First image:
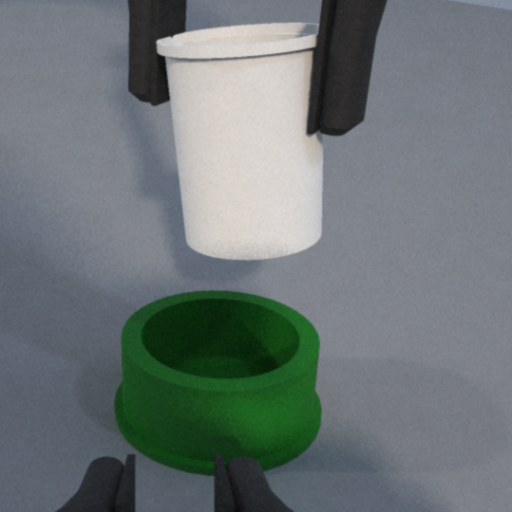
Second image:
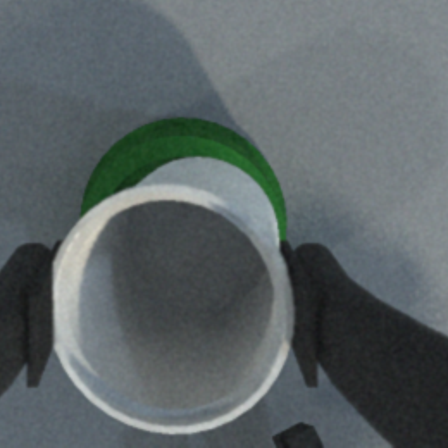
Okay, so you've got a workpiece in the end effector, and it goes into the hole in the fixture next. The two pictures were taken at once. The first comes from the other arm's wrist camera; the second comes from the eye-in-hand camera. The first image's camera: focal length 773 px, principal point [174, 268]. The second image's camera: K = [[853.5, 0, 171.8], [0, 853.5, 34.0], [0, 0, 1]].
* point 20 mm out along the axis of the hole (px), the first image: [223, 255]
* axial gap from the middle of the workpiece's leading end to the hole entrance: 23.4 mm
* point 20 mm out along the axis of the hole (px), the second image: [179, 265]
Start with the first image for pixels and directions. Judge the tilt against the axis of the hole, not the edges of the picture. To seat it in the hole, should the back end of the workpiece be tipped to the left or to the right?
right
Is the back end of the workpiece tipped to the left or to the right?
left
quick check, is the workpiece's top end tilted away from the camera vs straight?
yes
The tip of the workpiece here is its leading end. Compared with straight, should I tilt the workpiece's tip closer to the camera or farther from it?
Farther from the camera.
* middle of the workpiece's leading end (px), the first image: [253, 234]
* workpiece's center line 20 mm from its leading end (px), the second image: [187, 264]
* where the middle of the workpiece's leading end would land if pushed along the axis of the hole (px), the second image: [199, 209]
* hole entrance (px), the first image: [220, 335]
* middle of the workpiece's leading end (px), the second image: [199, 235]
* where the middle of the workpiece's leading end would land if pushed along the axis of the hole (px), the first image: [247, 326]
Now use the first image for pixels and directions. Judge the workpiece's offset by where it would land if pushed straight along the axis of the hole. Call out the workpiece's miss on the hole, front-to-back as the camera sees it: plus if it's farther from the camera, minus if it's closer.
+4.5 mm
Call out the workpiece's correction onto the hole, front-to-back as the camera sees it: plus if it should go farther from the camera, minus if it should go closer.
-4.5 mm
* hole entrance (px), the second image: [181, 240]
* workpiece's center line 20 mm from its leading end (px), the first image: [248, 145]
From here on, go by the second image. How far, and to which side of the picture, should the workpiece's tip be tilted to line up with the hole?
6° to the left
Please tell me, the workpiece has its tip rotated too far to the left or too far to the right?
Too far to the right.
